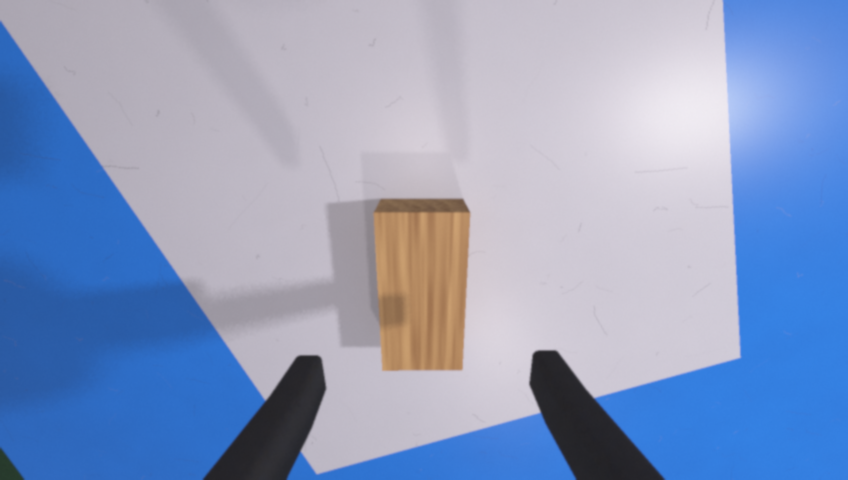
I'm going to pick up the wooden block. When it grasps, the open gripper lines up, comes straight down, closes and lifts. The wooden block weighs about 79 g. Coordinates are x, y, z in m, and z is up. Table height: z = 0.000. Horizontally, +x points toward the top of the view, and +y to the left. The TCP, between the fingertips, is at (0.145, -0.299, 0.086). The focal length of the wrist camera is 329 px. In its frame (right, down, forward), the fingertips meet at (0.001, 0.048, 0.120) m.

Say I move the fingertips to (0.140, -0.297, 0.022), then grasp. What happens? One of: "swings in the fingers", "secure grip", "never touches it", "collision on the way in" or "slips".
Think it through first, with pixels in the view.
Open fingertips: (353, 297) and (488, 294)
Their height above the table: 0.022 m
Way in: clear.
The fingers overlap it by 0.008 m from their tips.
Width at the pads: 0.045 m
Once gripped, the pads press on it head-on.
Weight: about 79 g
Center of mass: (422, 285), 0.003 m horizontally from the middle of where it's gripped
The pads can hold that.
Answer: secure grip

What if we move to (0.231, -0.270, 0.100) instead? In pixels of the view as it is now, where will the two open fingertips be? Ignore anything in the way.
(145, 124) and (464, 117)

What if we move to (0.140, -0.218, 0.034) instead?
(196, 309) and (340, 306)

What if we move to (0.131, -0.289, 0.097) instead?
(292, 426) and (507, 422)

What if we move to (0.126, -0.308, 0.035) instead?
(371, 331) and (513, 328)
